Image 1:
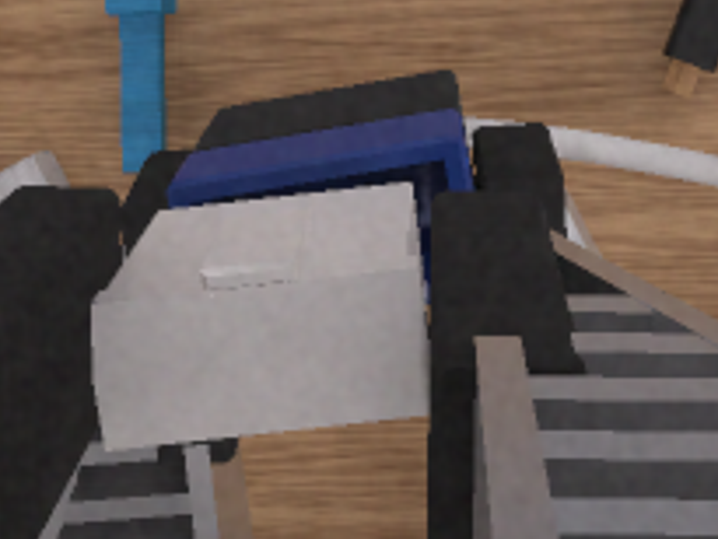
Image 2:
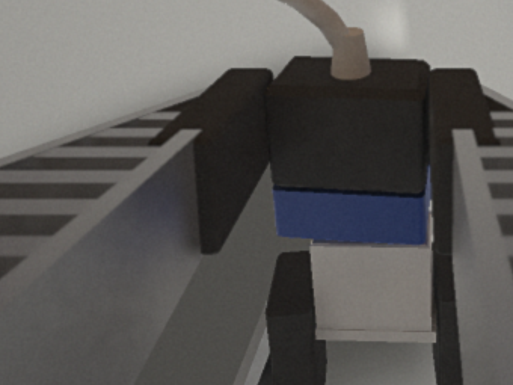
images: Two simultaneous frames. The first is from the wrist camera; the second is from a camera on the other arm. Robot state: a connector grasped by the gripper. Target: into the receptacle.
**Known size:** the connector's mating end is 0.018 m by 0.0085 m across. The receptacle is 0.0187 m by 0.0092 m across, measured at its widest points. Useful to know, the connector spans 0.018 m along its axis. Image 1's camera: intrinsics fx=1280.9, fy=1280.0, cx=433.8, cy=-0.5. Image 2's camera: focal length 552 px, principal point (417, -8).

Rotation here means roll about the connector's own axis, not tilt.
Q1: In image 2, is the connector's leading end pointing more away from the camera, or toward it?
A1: Toward
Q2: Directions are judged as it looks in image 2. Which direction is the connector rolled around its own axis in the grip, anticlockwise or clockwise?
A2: Clockwise
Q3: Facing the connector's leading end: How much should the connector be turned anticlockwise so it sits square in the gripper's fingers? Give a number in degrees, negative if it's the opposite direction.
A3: +7.5
